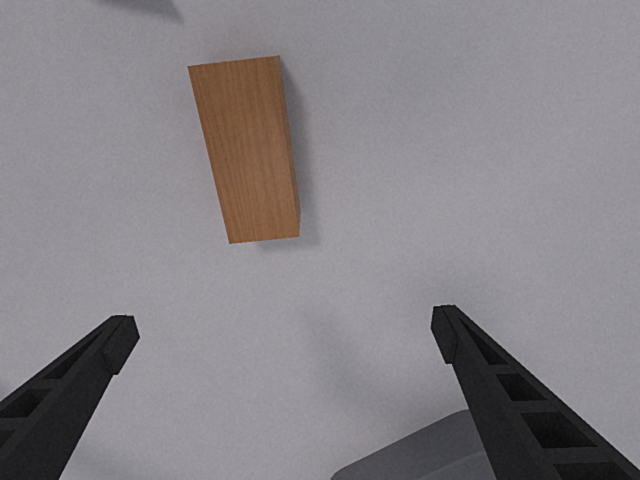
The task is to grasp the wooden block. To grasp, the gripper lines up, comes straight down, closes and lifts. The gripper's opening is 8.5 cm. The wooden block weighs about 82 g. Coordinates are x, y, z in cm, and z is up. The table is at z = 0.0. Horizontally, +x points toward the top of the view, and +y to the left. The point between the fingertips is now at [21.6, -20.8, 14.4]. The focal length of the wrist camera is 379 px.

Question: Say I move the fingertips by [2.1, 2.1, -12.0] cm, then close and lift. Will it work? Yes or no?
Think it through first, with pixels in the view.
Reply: Open fingertips: [179, 151] and [335, 147]
Their height above the table: 2.4 cm
Way in: clear.
The fingers overlap it by 1.2 cm from their tips.
Width at the pads: 4.0 cm
Once gripped, the pads press on it head-on.
Weight: about 82 g
Center of mass: [253, 152], 0.3 cm horizontally from the middle of where it's gripped
The pads can hold that.
Answer: Yes

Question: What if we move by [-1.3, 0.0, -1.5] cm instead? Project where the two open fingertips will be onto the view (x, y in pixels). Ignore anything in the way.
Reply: [164, 326] and [413, 318]

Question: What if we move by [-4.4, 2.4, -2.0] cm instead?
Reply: [120, 382] and [339, 375]

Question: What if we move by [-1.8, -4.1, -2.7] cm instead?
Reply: [286, 316] and [511, 309]

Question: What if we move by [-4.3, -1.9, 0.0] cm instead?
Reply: [220, 425] and [468, 417]
